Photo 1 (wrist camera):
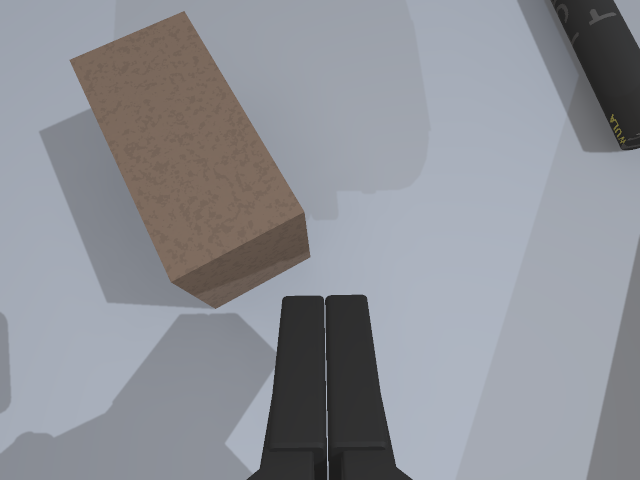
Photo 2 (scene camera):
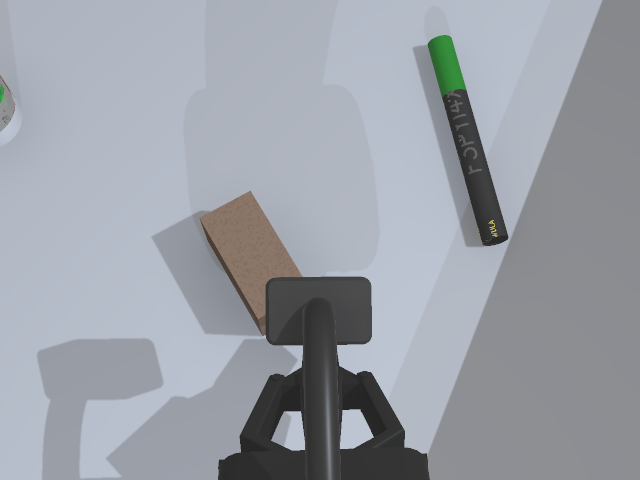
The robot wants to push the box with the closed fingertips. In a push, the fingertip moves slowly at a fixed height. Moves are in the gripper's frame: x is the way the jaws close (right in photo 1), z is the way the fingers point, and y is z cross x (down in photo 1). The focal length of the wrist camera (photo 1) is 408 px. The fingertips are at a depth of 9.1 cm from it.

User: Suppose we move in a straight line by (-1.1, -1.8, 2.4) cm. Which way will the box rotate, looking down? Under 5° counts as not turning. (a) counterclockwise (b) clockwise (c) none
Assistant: a

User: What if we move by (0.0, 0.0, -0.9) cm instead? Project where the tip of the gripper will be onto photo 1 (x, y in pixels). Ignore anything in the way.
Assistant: (325, 362)

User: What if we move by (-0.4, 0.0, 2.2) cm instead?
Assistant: (308, 267)
